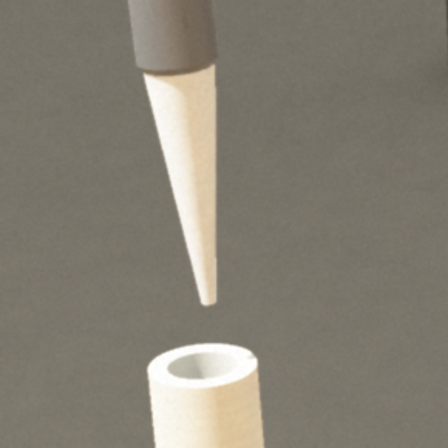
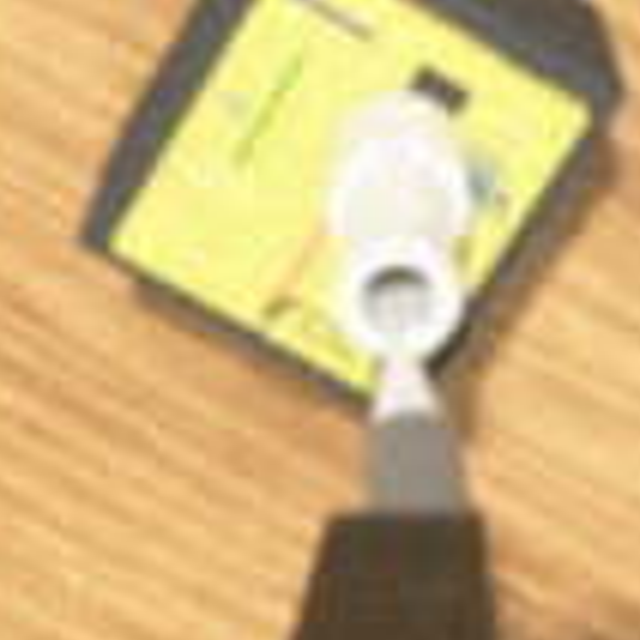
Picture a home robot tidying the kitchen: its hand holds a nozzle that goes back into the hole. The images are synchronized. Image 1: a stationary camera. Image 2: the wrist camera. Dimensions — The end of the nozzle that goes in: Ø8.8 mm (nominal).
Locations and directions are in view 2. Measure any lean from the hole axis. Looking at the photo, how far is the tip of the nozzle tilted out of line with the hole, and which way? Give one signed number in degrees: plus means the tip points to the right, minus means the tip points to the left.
-2.6°
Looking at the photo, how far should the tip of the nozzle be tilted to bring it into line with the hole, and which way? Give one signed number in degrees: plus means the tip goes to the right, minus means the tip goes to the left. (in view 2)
2.6°
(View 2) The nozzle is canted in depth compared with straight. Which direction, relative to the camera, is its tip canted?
Away from the camera
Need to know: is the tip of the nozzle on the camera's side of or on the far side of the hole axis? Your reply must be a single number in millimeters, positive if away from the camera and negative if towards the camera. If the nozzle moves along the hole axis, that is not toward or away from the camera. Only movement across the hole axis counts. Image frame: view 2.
1.6
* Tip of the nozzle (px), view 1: [209, 302]
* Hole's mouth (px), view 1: [202, 365]
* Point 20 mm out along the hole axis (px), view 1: [188, 218]
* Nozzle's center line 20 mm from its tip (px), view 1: [189, 150]
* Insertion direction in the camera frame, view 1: [0.10, 0.93, 0.36]
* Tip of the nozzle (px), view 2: [397, 340]
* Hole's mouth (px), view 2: [397, 299]
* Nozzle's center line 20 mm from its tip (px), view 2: [406, 409]
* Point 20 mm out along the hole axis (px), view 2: [397, 368]
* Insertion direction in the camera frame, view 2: [-0.04, -0.38, 0.92]
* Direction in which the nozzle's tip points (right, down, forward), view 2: [-0.09, -0.35, 0.93]
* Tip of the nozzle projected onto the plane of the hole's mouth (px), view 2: [397, 312]
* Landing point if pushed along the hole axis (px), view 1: [214, 363]
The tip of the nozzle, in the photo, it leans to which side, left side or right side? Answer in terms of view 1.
right
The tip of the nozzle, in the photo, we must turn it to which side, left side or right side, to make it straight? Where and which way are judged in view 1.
left
